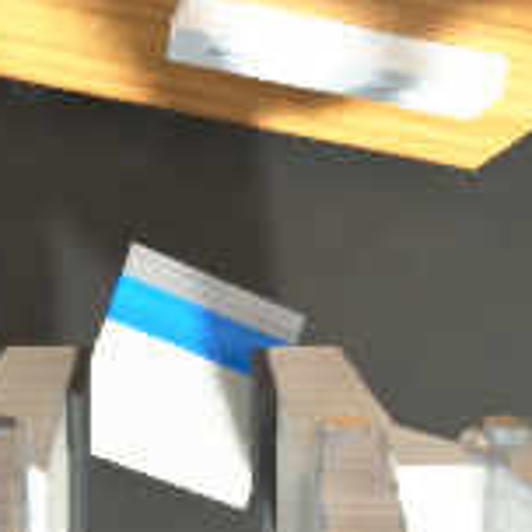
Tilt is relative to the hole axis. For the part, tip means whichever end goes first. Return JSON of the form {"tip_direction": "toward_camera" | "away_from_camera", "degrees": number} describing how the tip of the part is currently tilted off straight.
{"tip_direction": "away_from_camera", "degrees": 3}
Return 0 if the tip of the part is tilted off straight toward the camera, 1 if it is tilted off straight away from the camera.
1
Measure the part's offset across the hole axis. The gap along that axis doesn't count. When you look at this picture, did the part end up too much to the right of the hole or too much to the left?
left
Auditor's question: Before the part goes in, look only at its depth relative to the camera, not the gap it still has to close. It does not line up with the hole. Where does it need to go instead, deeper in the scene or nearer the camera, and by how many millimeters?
Nearer the camera, 25.1 mm
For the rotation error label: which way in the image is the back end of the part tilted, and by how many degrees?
Left, 8°
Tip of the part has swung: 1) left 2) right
2
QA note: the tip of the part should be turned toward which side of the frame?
Left
